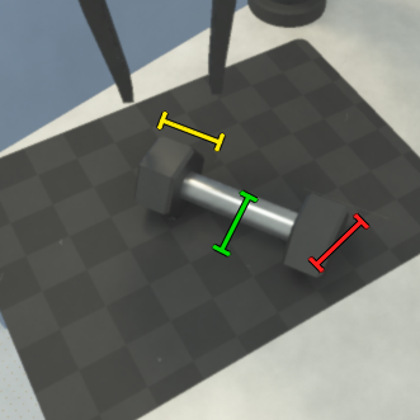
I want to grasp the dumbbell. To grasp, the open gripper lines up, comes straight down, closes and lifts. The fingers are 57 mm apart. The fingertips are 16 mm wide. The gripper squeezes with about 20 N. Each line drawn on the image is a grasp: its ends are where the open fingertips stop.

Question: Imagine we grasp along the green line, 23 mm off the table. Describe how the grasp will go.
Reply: It's held firmly, and lifts cleanly.
